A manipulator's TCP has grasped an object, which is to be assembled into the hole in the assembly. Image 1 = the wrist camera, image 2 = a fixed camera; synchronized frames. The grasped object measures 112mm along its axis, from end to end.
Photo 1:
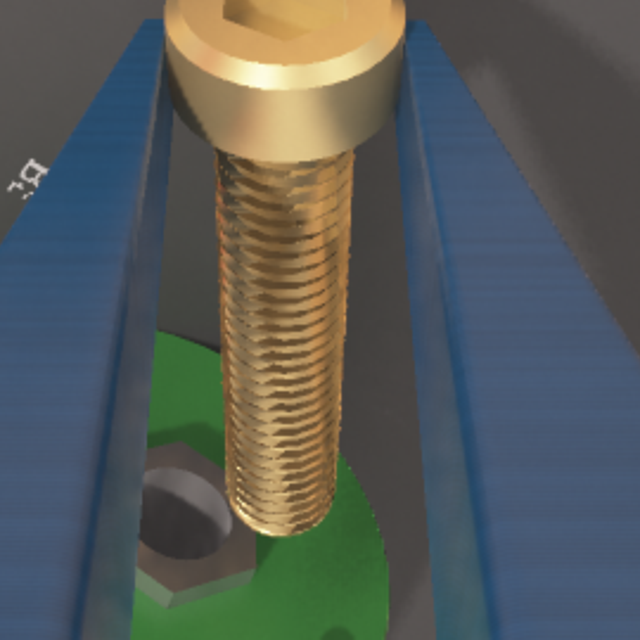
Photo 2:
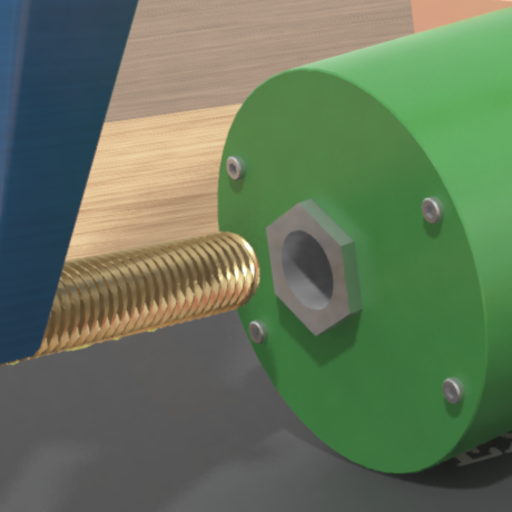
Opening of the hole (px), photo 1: (177, 512)
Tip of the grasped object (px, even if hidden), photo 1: (281, 488)
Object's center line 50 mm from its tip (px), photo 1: (282, 310)
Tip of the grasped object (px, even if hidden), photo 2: (229, 270)
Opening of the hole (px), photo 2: (307, 270)
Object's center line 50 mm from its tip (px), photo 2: (97, 298)
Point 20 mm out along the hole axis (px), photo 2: (241, 293)
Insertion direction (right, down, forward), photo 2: [0.71, -0.23, 0.67]
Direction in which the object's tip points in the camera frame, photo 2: [0.47, -0.06, 0.88]
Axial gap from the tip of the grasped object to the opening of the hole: 0.012 m
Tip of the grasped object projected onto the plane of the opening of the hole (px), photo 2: (267, 256)
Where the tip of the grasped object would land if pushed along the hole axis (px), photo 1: (262, 532)
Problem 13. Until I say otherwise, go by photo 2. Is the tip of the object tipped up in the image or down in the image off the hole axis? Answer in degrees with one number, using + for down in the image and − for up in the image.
4
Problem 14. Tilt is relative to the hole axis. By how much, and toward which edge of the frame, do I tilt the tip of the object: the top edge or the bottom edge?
4° toward the top edge
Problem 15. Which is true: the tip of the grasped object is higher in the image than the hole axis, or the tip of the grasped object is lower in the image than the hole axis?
Higher
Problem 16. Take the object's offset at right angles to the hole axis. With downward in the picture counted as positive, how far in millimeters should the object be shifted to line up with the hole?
+6 mm
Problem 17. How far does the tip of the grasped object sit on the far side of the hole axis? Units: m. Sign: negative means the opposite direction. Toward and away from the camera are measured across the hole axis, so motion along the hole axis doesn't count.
0.015
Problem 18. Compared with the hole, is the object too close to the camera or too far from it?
Too far
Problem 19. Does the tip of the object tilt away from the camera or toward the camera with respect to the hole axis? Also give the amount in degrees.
Away, 21 deg
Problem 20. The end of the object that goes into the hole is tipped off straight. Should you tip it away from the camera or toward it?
toward
